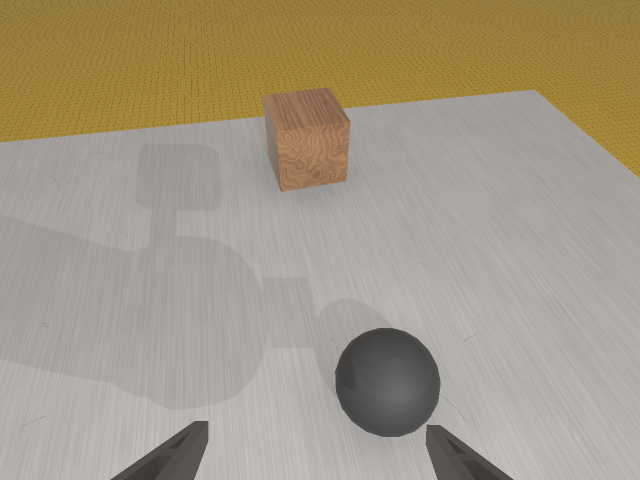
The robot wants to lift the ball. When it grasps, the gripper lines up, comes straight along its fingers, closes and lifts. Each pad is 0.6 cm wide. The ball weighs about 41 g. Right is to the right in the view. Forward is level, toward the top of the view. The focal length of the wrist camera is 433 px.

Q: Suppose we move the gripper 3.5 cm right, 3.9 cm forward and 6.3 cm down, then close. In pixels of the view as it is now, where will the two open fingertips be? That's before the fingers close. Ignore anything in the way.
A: [325, 397] and [462, 399]

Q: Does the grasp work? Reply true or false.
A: false

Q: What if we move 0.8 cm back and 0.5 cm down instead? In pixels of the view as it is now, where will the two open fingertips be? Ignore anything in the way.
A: [206, 465] and [427, 469]

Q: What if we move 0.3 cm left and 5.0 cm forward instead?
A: [225, 291] and [395, 294]
